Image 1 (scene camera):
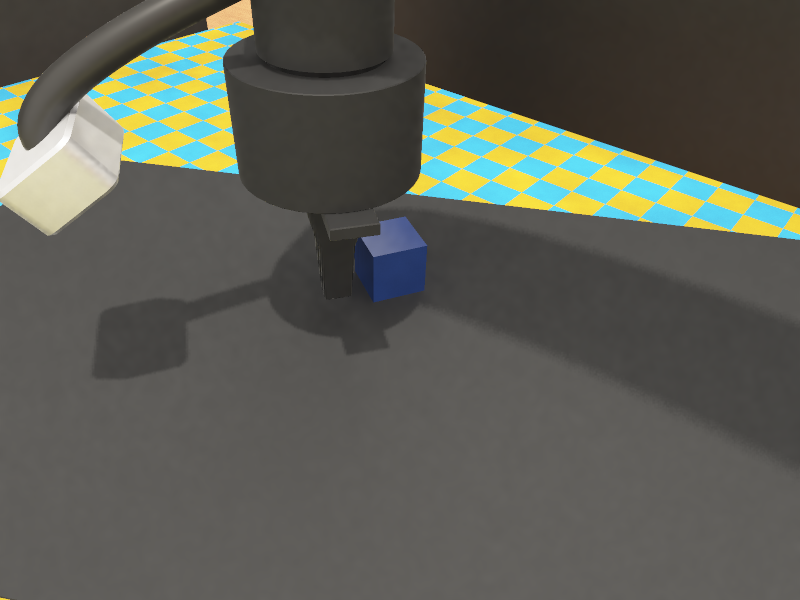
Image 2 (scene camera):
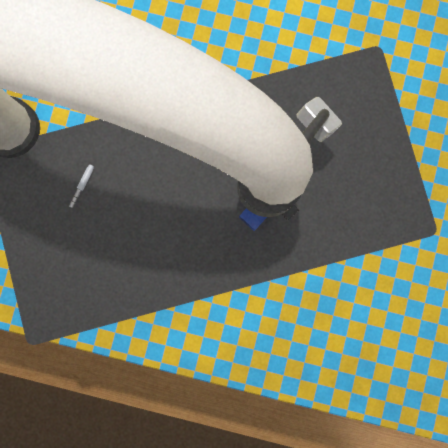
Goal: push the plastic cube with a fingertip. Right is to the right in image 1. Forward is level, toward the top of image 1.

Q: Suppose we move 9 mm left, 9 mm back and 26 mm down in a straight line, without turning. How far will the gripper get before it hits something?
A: About 12 mm
